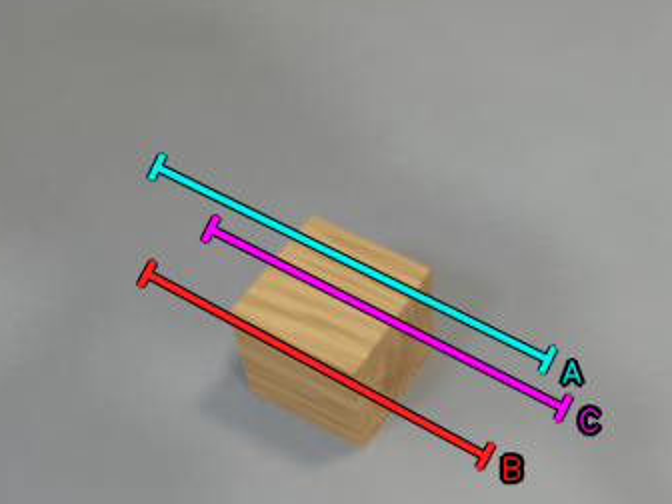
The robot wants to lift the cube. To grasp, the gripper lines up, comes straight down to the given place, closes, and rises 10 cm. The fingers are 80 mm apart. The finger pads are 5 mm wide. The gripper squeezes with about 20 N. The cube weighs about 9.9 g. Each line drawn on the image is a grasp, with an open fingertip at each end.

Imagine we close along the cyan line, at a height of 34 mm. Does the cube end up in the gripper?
No.
